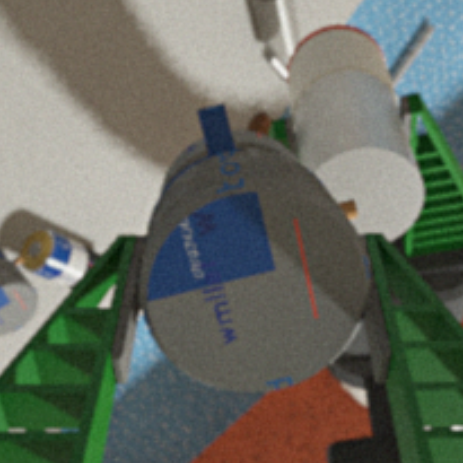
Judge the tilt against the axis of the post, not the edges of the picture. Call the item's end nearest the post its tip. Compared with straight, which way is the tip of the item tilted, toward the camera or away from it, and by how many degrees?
Away from the camera, 18°
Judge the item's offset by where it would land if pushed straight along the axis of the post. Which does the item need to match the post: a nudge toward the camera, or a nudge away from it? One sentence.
It needs a nudge away from the camera.
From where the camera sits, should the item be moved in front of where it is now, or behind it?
behind
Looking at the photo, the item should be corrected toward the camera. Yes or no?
No
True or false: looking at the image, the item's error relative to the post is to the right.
False
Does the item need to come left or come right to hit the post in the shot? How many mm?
Right, 26.5 mm
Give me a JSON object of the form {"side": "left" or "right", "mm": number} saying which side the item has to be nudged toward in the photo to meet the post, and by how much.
{"side": "right", "mm": 26.5}
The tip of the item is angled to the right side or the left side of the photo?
It is angled to the left side.
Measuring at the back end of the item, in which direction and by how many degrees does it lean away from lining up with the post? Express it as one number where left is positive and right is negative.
-7°
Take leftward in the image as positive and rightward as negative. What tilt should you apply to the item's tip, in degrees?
-7°
